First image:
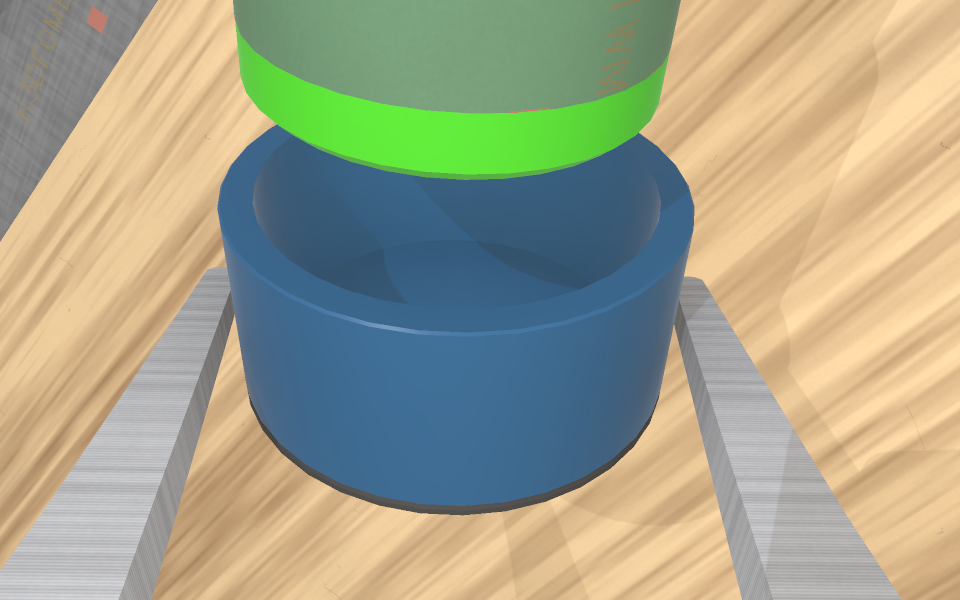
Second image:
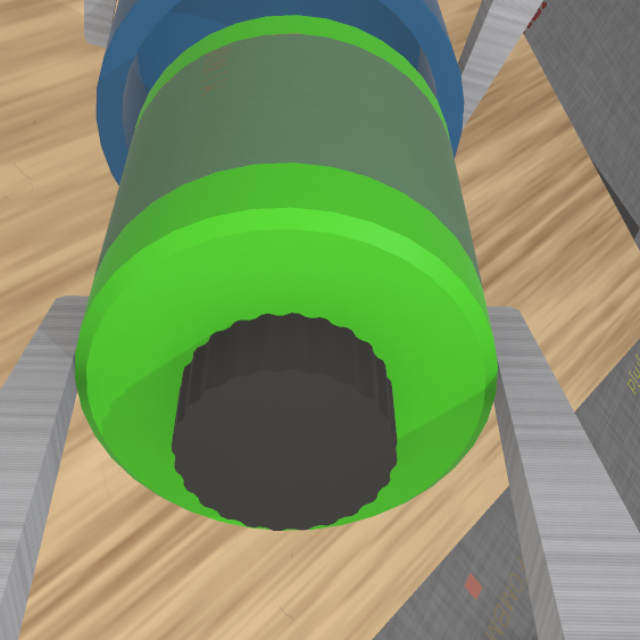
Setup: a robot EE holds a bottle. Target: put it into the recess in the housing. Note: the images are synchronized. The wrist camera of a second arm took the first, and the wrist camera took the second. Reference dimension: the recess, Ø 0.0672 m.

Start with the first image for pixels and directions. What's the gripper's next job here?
Swing the bottle's tail end 2° to the left, pivoting on its leading end. Shift the bottle 2.5 mm away from the viewer. Then push it straight in.
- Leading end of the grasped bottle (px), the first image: [452, 78]
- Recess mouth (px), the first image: [458, 183]
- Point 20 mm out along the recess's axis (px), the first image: [460, 71]
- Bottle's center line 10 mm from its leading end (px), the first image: [455, 14]
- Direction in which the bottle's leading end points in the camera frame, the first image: [-0.07, 0.78, 0.62]
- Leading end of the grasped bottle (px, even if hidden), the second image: [291, 164]
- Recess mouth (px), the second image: [281, 125]
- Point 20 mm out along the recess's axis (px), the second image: [282, 174]
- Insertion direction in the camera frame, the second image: [-0.03, -0.64, 0.77]
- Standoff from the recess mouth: 19.8 mm
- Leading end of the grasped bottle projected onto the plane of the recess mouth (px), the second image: [289, 116]
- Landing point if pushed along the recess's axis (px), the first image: [450, 191]
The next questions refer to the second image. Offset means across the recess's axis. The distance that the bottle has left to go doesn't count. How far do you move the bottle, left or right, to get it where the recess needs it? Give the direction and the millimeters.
1.9 mm left
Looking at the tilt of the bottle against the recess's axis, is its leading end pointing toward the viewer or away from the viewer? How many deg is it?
Away, 1°
